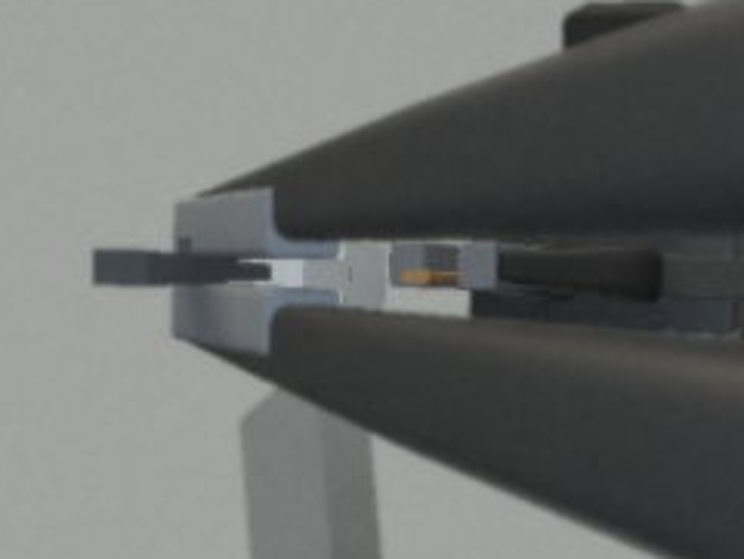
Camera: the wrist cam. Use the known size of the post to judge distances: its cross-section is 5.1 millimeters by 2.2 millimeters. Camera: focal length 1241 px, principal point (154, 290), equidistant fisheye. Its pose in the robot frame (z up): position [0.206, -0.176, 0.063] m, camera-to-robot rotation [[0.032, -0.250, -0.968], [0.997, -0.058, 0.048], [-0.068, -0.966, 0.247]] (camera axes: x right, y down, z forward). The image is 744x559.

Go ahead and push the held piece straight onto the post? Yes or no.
Yes. It's lined up and straight, so slide it straight on.
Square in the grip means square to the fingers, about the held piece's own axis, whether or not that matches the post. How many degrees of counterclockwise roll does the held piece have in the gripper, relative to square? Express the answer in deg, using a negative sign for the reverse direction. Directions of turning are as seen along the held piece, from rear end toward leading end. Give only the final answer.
0
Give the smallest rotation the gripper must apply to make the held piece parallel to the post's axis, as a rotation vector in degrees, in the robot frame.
[0, 0, 0]
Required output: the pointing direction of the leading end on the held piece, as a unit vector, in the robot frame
[-0.79, 0.60, 0.16]
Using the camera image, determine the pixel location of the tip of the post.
(415, 276)
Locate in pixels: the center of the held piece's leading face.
(349, 274)
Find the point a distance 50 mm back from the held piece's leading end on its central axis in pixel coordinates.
(174, 269)
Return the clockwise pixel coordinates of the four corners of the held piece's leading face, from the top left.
(314, 243), (387, 244), (385, 307), (312, 304)
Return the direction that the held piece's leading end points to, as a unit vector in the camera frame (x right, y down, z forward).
[0.56, 0.00, 0.83]
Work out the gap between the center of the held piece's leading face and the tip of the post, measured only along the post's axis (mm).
27.8 mm
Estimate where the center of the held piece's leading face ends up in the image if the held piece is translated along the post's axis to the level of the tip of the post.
(416, 276)
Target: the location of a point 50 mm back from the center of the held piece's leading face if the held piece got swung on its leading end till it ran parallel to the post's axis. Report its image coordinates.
(174, 269)
